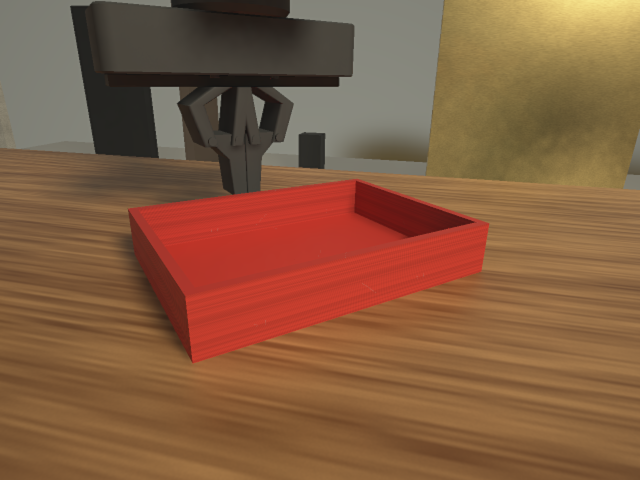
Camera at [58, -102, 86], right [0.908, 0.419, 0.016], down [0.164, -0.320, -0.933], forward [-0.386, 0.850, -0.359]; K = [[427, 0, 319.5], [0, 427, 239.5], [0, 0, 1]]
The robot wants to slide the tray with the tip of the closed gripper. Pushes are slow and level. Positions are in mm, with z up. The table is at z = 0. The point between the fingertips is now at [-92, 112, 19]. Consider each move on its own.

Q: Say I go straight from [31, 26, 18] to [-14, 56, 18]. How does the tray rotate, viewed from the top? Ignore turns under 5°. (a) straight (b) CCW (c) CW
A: a

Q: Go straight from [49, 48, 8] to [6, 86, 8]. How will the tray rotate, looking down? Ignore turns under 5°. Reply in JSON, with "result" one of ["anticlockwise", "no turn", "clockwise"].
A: {"result": "anticlockwise"}

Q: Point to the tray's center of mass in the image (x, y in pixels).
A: [302, 248]
